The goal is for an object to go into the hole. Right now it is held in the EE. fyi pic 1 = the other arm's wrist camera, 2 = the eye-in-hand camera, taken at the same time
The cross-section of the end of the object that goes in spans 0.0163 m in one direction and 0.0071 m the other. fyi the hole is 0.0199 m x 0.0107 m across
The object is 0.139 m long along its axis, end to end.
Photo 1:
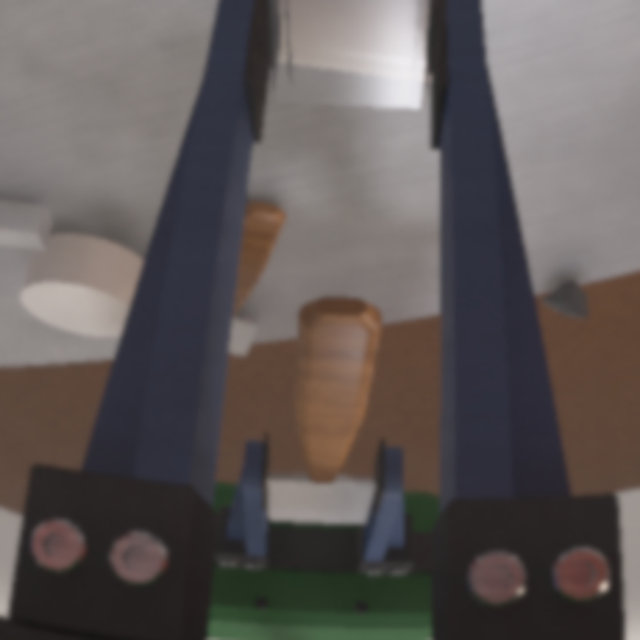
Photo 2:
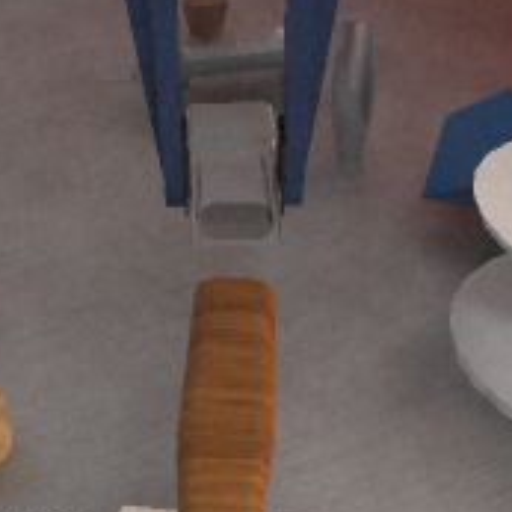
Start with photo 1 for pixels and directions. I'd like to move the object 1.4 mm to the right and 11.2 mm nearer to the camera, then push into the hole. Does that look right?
No. That move goes the wrong way. Swing the object's rear end 3 degrees to the right, pivoting on its leading end. Shift the object 1.4 mm to the right and 11.2 mm further from the camera. Then slide it straight in.
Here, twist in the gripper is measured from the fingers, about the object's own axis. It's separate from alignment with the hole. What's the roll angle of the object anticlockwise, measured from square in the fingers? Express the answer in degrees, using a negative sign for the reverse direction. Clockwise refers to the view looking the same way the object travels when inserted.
0
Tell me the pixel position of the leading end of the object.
[341, 306]
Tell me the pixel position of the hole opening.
[351, 73]
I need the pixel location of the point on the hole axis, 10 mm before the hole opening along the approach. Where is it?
[350, 116]
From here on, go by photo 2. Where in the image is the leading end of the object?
[235, 285]
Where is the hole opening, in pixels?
[234, 221]
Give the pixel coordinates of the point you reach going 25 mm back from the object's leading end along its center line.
[231, 354]
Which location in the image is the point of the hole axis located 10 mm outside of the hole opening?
[235, 239]
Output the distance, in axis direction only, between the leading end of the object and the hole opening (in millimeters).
51.9
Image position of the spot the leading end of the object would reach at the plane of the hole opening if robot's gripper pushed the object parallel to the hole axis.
[230, 182]
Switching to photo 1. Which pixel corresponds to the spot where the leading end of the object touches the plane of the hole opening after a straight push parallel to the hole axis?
[342, 125]
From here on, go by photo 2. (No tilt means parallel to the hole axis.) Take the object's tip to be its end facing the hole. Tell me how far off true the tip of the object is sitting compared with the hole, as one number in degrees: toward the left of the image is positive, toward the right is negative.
-3°
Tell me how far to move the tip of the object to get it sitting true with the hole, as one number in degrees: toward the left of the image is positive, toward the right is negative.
3°
